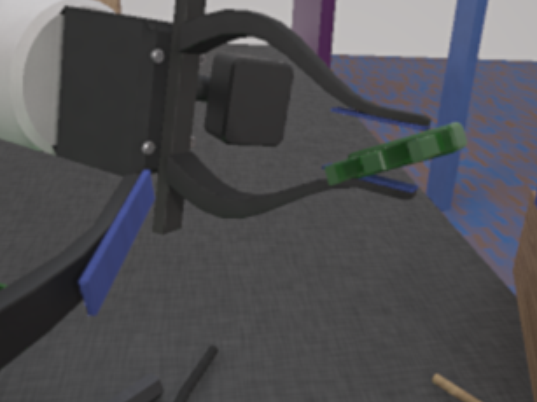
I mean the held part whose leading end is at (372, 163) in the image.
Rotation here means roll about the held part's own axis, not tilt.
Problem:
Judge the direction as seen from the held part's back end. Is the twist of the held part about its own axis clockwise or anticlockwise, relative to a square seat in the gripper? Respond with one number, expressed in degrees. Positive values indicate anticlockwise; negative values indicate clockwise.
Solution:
-28
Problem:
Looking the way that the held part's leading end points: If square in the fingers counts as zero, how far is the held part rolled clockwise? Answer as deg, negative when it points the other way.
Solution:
+28
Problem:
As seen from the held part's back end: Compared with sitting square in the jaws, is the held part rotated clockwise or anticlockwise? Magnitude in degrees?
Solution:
28 deg clockwise
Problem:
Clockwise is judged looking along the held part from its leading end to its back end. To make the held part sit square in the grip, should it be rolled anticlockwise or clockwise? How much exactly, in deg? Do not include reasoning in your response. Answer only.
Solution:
28 deg clockwise
